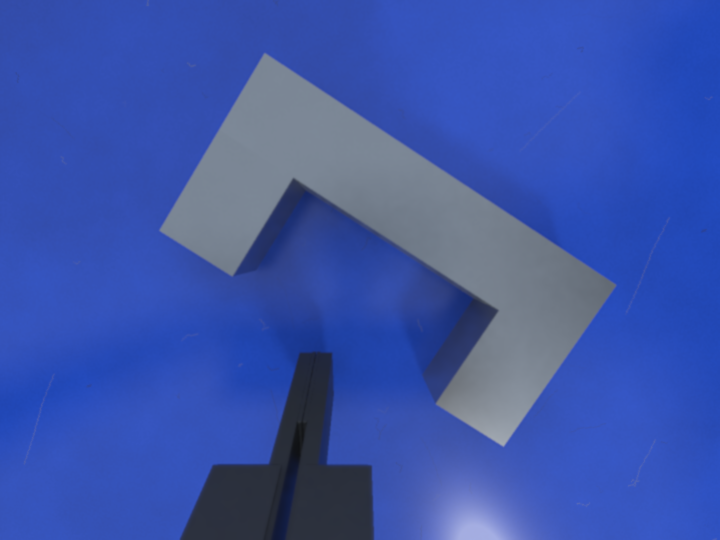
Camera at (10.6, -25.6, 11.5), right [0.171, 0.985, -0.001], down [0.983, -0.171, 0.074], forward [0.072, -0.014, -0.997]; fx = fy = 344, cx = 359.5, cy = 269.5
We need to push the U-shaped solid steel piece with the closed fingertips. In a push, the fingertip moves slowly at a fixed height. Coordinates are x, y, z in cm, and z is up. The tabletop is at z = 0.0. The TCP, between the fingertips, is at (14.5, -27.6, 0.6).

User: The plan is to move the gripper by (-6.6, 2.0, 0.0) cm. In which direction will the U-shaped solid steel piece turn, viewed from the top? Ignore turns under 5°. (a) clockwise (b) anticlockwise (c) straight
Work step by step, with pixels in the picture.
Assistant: The push goes from (317, 372) to (344, 153).
In the picture, it goes mostly up.
The center of mass is at (396, 239).
The push's line passes left of the center of mass.
Pushing up, left of the center of mass, turns it clockwise.
Answer: a

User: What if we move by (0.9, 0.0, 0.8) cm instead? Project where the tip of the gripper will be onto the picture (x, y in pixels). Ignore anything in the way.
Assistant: (319, 412)

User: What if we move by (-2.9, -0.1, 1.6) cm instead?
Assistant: (288, 292)
